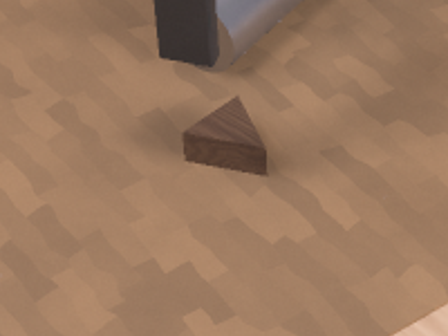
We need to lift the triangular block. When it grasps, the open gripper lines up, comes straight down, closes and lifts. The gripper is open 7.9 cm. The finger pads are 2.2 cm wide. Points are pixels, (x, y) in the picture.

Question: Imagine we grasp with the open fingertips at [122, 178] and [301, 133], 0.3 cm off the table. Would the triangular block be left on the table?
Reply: No
